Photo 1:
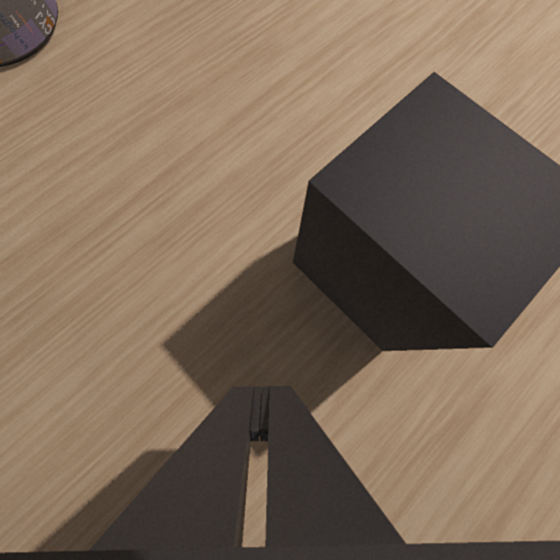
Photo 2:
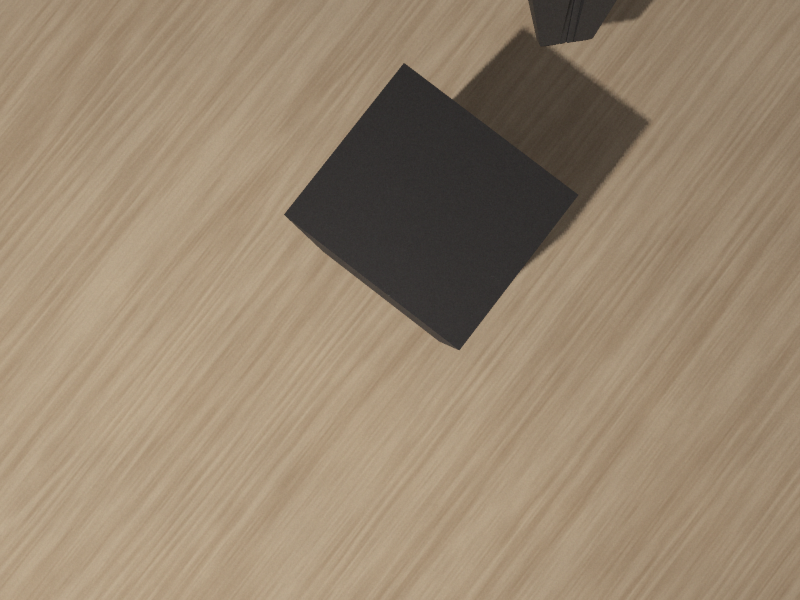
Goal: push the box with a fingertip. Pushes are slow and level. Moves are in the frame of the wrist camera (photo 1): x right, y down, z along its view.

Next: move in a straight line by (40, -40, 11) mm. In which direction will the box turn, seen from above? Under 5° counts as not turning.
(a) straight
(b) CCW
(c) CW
a
